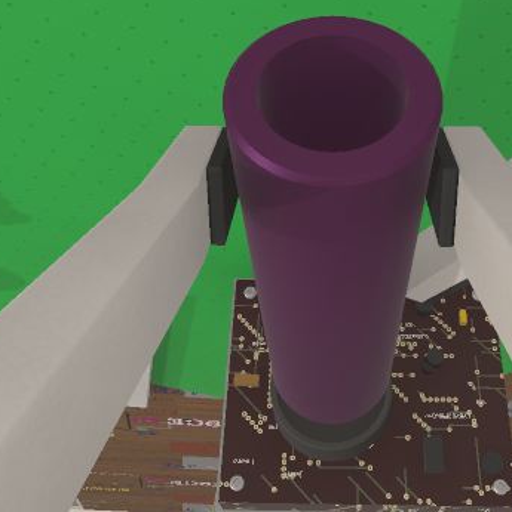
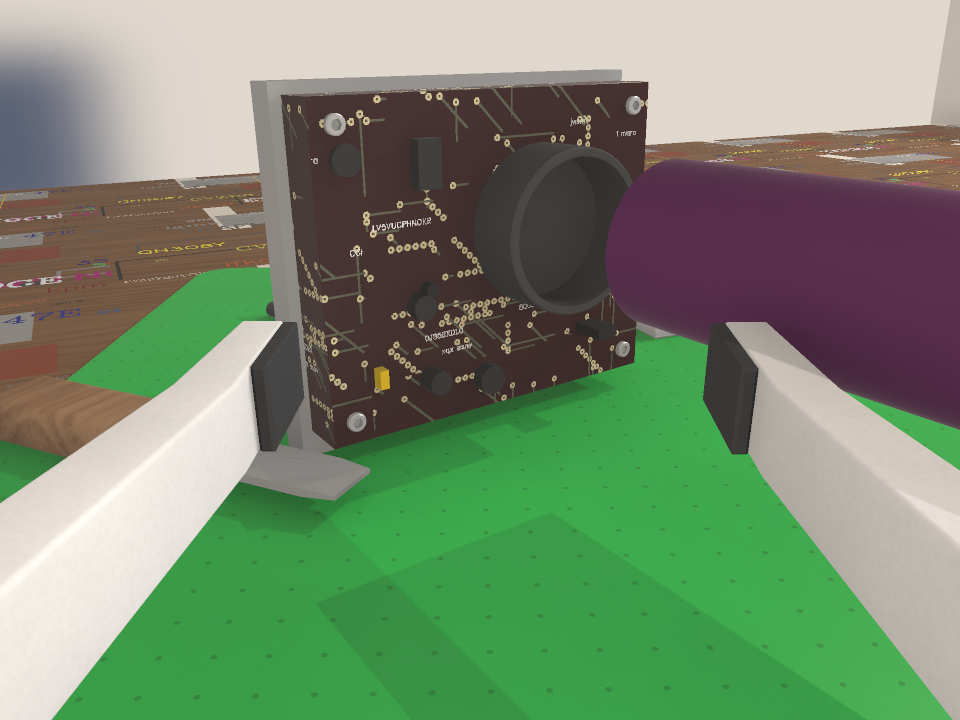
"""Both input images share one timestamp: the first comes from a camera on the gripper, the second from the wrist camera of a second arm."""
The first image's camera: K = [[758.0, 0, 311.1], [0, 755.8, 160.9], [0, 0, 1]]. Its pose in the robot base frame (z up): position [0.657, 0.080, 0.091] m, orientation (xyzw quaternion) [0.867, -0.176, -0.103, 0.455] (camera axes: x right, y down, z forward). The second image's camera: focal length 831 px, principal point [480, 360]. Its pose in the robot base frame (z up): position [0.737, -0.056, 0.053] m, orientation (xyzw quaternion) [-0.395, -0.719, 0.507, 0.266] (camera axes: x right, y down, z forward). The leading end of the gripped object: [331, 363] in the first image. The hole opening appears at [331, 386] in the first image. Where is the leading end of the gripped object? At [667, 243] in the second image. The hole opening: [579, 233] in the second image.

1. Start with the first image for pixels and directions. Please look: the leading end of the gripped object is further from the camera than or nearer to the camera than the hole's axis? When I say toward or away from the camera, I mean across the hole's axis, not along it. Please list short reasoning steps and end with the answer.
The first image: tip at [331, 363], hole at [331, 386]
The second image: tip at [667, 243], hole at [579, 233]
Let g be the gap along the axis, d the offset away from the first image's camera, and s the offset to the right in the first image
s ≈ 0.0 mm
In the first image it looks 6.2 mm out along the axis: 0.31 g + 0.95 d = 6.2
In the second image it looks 17.8 mm out along the axis: 0.68 g + 0.22 d - 0.7 s = 17.8
Solving: g = 26.9 mm, d = -2.3 mm
=> Nearer
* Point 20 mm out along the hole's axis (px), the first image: [331, 364]
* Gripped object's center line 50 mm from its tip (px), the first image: [331, 288]
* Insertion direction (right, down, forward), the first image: [0.02, 0.57, 0.82]
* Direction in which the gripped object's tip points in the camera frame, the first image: [0.02, 0.57, 0.82]
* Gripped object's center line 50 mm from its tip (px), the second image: [904, 296]
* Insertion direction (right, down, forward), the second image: [-0.57, -0.28, 0.78]
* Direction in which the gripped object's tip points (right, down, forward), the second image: [-0.57, -0.28, 0.78]
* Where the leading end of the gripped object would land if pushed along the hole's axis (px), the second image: [579, 224]
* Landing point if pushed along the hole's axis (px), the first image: [331, 393]
